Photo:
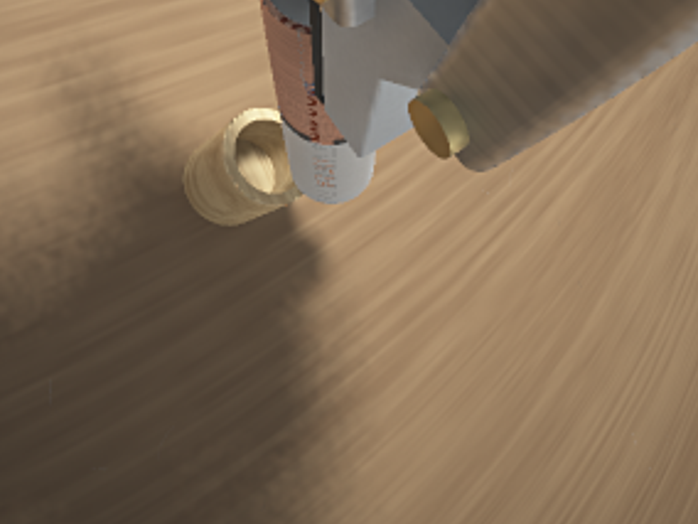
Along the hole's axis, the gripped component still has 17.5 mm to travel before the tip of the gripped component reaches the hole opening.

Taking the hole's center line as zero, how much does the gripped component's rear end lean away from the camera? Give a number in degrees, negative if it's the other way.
-25
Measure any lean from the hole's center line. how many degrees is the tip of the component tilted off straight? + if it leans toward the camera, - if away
-25°
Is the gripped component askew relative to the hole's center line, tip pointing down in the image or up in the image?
Down
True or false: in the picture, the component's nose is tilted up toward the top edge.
False
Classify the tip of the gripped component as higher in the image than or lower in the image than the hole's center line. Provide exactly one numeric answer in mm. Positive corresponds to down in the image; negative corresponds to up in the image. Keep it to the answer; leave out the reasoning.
8.8
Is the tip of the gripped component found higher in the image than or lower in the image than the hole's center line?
Lower
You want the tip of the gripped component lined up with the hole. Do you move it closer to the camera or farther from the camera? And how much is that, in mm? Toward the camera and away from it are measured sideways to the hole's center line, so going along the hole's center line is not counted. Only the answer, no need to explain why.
2.1 mm closer
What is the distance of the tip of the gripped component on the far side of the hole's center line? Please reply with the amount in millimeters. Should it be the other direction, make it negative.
2.1
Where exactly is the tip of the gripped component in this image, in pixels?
(331, 165)
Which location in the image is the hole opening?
(270, 155)
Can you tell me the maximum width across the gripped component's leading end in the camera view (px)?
83
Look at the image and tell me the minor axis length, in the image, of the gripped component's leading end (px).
76
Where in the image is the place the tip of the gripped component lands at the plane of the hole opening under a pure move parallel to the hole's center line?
(294, 183)
